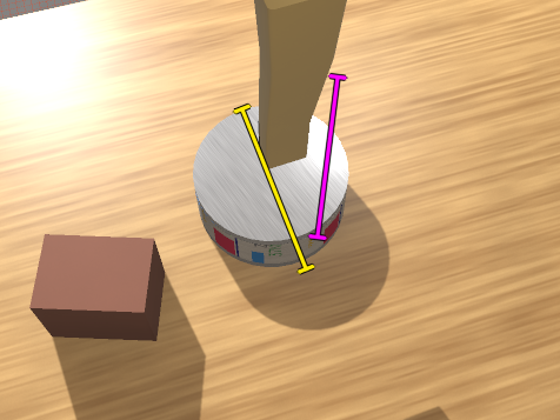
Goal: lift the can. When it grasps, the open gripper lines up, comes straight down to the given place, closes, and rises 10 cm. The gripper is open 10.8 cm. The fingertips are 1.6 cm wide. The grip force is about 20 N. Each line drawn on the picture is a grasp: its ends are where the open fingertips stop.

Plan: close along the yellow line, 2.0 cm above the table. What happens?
It's held firmly, and lifts cleanly.
